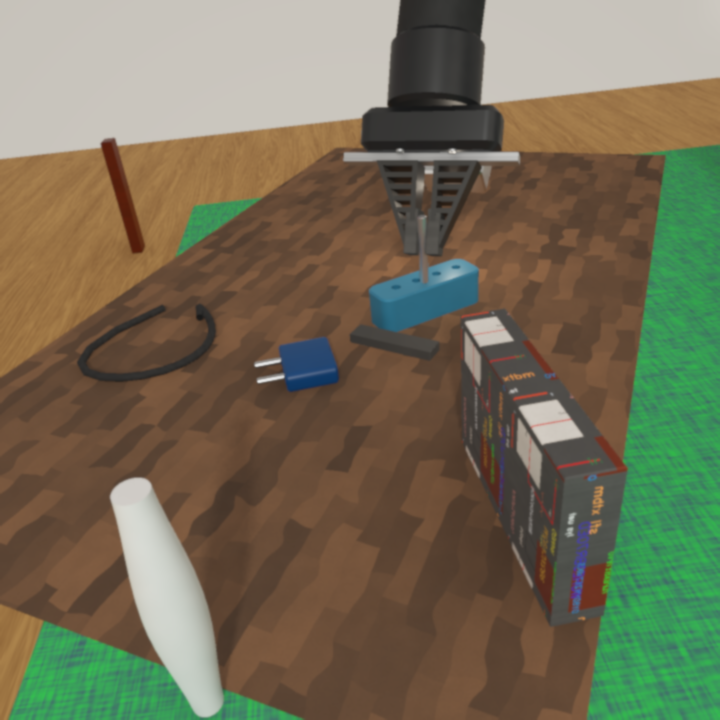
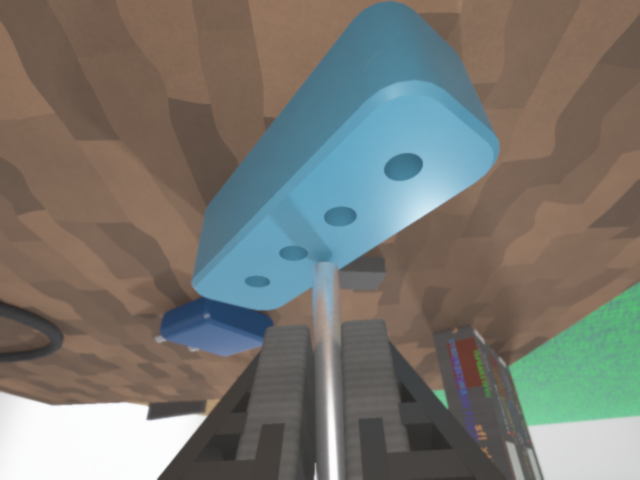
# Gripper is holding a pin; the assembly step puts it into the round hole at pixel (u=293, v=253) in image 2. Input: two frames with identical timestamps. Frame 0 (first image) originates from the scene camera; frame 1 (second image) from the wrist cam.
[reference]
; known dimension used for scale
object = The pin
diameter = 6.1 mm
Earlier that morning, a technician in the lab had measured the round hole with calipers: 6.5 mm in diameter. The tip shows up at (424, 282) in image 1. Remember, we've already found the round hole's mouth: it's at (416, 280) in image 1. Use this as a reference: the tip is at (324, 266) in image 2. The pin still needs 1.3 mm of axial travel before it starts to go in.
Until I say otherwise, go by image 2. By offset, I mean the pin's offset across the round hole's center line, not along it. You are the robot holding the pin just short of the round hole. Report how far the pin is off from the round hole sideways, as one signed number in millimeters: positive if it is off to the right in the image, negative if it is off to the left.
+7 mm

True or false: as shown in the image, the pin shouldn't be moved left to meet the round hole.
False

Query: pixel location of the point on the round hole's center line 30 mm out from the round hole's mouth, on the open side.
(291, 395)

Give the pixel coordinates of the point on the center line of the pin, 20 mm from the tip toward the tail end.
(328, 351)

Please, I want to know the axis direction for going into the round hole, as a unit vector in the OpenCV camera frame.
[-0.04, -0.82, 0.56]

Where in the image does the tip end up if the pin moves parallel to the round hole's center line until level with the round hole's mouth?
(324, 261)

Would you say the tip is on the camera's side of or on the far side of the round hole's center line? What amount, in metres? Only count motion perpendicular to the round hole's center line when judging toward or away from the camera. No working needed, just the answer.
far side, 0.004 m

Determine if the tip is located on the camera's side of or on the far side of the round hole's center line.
far side

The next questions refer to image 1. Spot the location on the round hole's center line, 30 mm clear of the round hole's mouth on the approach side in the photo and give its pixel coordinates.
(414, 239)

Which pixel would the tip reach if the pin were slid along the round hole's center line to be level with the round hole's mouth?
(424, 283)

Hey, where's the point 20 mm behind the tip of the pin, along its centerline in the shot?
(423, 254)

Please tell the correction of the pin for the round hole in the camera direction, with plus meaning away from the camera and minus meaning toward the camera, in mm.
+6 mm

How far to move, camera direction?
6 mm away from the camera.

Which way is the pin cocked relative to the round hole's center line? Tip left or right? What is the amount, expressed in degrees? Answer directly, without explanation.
0°

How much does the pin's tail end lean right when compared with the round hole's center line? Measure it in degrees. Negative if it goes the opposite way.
0
